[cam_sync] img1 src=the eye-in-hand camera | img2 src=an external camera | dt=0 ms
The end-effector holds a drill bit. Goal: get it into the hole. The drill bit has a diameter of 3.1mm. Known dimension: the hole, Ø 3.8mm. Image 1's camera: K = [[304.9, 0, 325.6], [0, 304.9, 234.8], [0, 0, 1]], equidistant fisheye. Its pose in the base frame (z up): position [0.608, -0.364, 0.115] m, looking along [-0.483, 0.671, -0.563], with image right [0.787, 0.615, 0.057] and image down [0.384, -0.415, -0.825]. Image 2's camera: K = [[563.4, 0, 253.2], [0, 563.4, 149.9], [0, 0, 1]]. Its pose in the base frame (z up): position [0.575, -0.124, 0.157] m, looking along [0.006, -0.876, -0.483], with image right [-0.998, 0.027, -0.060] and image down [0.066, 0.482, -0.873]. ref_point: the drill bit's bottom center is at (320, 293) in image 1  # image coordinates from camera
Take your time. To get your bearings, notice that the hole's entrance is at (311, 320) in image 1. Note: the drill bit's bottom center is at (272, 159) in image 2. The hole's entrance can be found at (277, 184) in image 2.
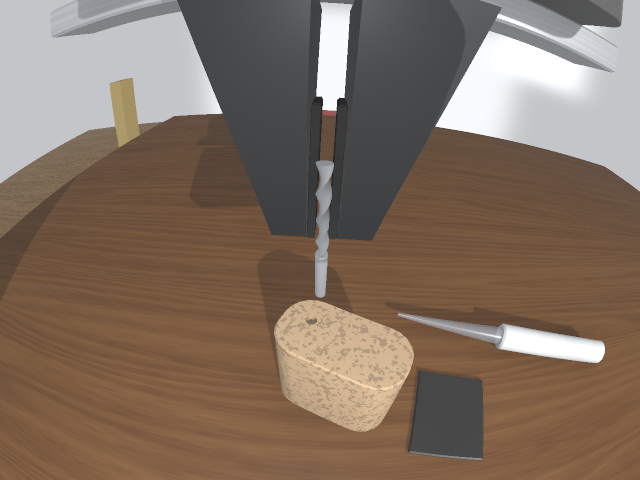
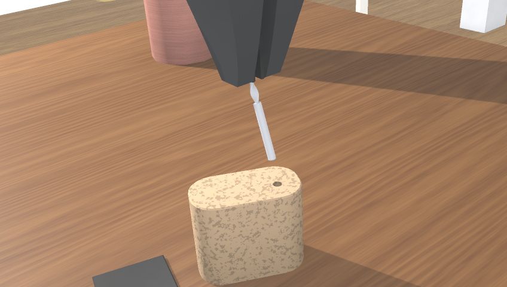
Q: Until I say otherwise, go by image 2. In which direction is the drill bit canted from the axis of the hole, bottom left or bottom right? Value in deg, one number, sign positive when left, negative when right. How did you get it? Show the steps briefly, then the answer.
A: Bottom at (272, 159)
20 mm back along its center line: (258, 109)
If it were straight, that would be at (269, 112)
The difference has a component of 11.2 px left
At about 2.7 px/mm, that's 11.2 / 2.7 = 4.1 mm
Its back end leans asin(4.1 / 20) = 12° that way, so its bottom points right
Final answer: -12
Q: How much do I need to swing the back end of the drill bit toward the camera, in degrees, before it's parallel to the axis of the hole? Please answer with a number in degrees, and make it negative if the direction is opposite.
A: +17
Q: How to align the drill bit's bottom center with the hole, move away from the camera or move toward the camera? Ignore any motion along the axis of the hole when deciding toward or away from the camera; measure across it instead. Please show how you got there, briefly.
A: Image 2: bottom at (272, 159), hole at (277, 184)
Image 1: bottom at (320, 293), hole at (311, 320)
Let g be the gap along the axis, d the offset away from image 2's camera, and s the offset to the right in image 2
s ≈ -1.5 mm
In image 2 it looks 9.4 mm out along the axis: 0.84 g + 0.54 d = 9.4
In image 1 it looks 8.2 mm out along the axis: 0.64 g - 0.59 d + 0.5 s = 8.2
Solving: g = 12.3 mm, d = -1.8 mm
Final answer: Away
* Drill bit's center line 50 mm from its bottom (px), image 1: (324, 166)
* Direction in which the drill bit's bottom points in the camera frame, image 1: [-0.03, 0.58, 0.82]
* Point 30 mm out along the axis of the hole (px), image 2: (274, 115)
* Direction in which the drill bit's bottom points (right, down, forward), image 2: [0.26, 0.94, 0.20]
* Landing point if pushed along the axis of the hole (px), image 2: (273, 186)
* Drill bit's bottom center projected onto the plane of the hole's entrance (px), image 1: (318, 319)
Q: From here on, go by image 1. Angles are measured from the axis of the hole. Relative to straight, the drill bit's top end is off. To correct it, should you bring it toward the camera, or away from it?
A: away
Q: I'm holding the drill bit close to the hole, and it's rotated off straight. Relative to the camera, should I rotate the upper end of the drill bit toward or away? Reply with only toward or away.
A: away
